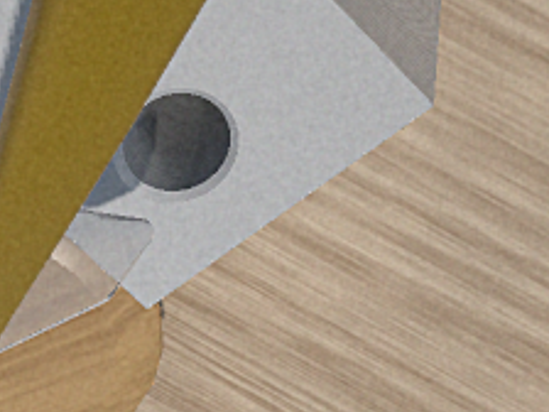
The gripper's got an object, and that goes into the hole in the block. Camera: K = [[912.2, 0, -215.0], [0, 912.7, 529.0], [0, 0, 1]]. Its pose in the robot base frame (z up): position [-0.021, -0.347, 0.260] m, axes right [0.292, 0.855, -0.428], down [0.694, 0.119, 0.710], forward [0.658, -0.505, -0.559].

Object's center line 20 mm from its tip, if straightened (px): (121, 289)
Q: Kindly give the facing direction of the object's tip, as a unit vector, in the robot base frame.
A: [0.17, 0.49, -0.85]
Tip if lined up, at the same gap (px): (148, 212)
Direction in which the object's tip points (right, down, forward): [0.84, -0.43, 0.34]
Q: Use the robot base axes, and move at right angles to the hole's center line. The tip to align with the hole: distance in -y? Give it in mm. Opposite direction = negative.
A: -0.7
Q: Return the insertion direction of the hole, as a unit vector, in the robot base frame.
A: [0.00, 0.00, -1.00]
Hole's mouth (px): (173, 148)
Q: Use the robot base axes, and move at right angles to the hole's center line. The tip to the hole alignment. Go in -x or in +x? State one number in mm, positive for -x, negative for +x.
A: 3.9
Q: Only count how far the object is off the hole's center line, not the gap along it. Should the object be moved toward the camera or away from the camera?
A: toward the camera
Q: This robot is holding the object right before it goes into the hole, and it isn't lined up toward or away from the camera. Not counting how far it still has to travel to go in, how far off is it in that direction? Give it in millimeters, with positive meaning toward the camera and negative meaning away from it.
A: -3.9 mm
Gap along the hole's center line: 25.5 mm
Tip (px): (144, 231)
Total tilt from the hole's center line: 31 deg
